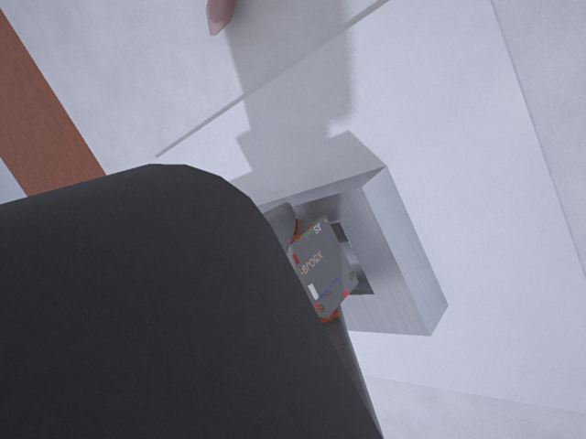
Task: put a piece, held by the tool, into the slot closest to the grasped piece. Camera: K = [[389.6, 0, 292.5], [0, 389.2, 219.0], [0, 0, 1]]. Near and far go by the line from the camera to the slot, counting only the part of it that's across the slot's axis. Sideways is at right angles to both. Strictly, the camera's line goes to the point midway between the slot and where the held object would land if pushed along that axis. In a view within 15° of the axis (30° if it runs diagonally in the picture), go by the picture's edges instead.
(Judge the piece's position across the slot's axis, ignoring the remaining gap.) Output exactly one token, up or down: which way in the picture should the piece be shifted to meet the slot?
down
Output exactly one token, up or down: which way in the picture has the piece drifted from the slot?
up
